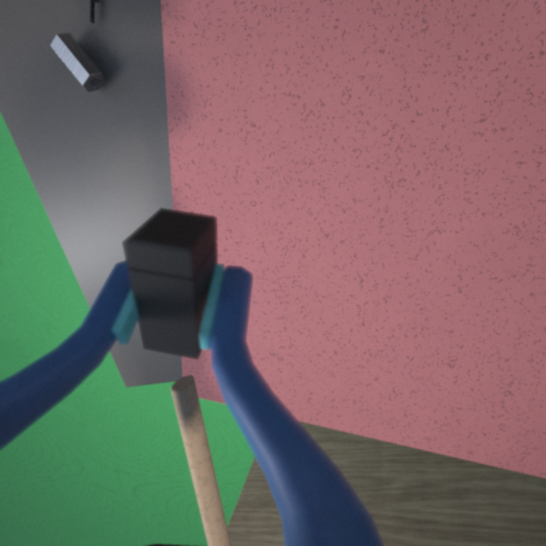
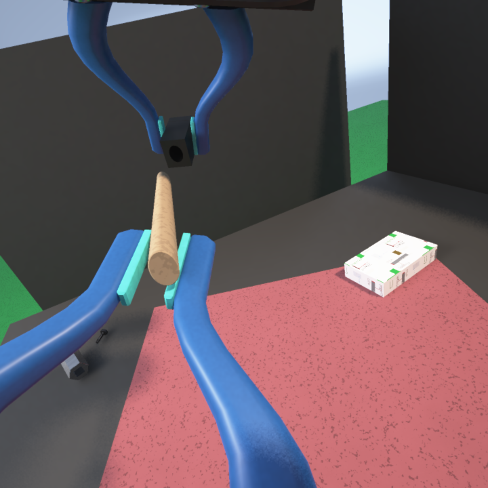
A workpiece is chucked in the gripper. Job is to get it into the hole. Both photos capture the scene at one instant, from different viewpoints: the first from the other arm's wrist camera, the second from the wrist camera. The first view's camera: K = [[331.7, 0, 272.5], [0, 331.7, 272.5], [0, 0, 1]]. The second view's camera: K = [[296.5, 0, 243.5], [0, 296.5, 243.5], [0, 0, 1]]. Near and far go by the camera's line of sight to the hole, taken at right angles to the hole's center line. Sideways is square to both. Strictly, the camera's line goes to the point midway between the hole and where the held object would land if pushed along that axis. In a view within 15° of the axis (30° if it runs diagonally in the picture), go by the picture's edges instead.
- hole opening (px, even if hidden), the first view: (183, 330)
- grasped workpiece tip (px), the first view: (182, 382)
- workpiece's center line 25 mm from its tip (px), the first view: (201, 463)
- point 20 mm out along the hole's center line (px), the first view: (189, 386)
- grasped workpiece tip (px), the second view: (163, 180)
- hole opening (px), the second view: (176, 154)
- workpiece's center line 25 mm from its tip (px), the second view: (163, 194)
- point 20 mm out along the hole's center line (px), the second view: (168, 177)
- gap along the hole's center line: 20.3 mm
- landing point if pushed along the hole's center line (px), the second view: (172, 156)
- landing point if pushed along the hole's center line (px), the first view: (176, 326)

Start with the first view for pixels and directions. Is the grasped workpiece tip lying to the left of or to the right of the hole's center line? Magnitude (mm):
1.5 mm left

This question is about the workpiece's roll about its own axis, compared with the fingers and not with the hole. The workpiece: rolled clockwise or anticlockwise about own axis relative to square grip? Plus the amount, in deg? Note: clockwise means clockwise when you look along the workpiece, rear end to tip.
20° anticlockwise

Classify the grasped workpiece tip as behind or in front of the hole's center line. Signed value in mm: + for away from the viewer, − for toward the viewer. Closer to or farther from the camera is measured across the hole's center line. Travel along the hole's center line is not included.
1.7

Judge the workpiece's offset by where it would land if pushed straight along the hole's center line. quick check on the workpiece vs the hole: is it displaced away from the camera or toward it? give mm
away from the camera, 1.7 mm

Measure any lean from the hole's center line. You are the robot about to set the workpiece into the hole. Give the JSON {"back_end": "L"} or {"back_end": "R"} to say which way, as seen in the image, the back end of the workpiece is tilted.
{"back_end": "R"}

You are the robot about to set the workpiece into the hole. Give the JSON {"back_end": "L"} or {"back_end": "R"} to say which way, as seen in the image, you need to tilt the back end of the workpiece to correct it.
{"back_end": "L"}

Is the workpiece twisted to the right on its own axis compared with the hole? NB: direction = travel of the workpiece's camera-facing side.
no

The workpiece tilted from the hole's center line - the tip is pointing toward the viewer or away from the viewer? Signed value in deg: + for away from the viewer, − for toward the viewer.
25
